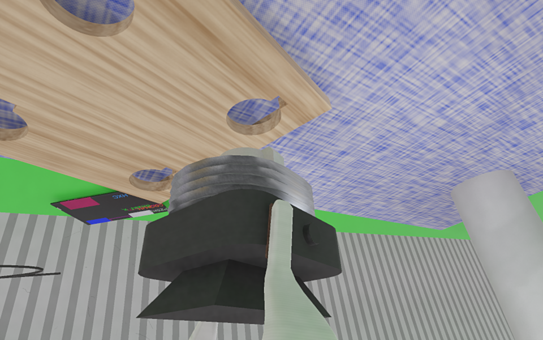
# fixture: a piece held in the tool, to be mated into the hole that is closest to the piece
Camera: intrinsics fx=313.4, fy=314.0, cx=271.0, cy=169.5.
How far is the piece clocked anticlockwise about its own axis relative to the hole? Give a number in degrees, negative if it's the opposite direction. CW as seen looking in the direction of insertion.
+1
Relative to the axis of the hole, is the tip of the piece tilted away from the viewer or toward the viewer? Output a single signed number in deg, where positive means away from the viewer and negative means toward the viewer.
0
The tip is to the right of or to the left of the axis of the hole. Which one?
left
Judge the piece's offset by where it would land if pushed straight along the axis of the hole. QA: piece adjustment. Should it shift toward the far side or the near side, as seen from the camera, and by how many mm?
Far side, 7.3 mm
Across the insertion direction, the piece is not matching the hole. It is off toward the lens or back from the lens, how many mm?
Toward the lens, 7.3 mm.
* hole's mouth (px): [254, 118]
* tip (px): [245, 162]
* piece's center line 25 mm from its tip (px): [245, 218]
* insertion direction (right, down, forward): [-0.13, -0.85, 0.51]
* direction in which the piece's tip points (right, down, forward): [-0.04, -0.86, 0.50]
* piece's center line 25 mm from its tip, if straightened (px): [250, 217]
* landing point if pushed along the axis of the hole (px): [239, 109]
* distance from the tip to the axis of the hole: 9.6 mm
